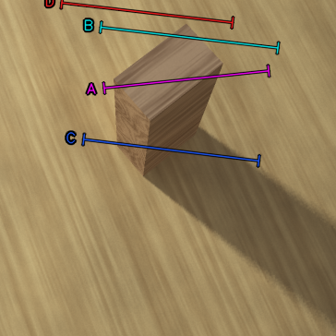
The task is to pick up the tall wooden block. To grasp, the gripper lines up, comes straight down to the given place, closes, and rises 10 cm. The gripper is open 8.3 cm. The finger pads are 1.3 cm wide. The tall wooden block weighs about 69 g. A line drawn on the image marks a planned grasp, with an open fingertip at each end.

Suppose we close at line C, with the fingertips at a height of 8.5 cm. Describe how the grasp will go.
A finger catches its edge, and pushes it aside.
